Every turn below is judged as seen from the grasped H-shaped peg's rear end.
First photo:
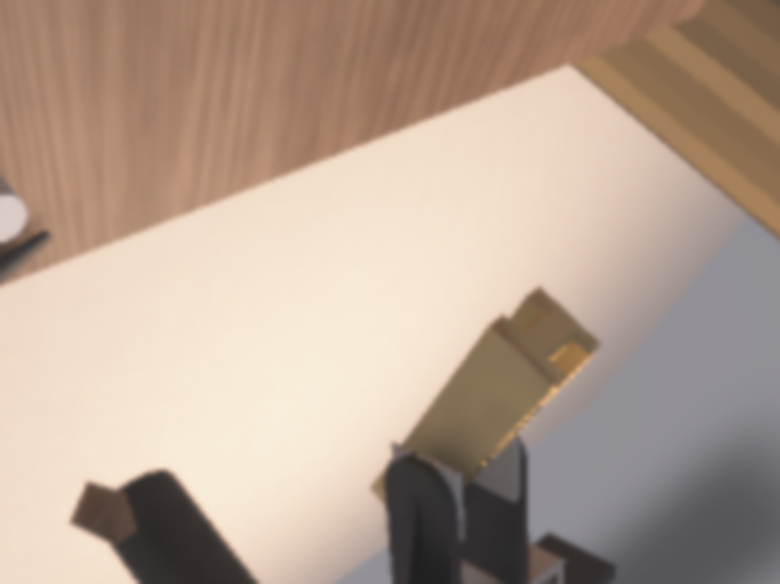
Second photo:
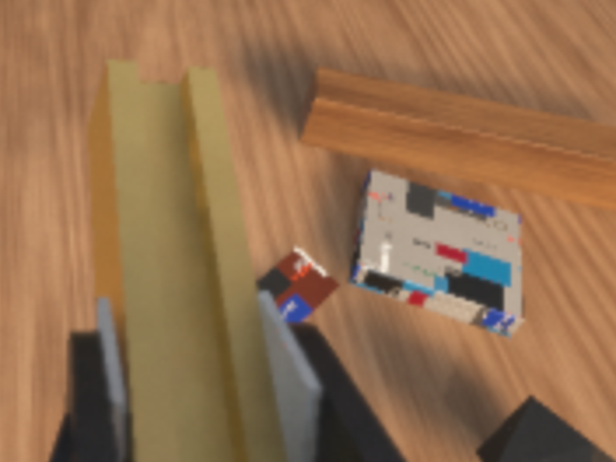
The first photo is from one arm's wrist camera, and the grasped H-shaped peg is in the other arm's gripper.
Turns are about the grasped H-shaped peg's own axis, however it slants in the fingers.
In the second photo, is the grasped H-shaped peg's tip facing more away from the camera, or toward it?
away
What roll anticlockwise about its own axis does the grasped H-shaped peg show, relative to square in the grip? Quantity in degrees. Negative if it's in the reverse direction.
-6.9
